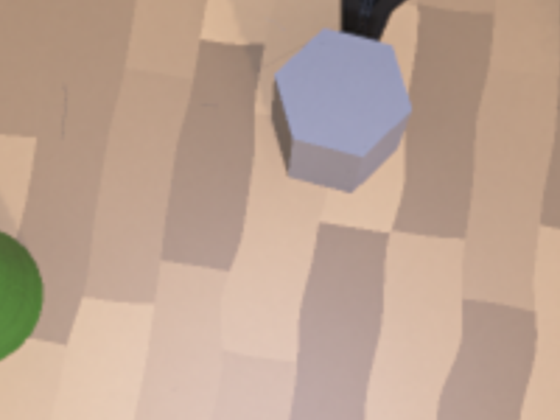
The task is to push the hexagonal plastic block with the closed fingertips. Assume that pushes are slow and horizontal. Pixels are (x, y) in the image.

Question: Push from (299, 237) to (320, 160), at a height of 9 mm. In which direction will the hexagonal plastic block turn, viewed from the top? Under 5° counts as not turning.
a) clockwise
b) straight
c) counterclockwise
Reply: b
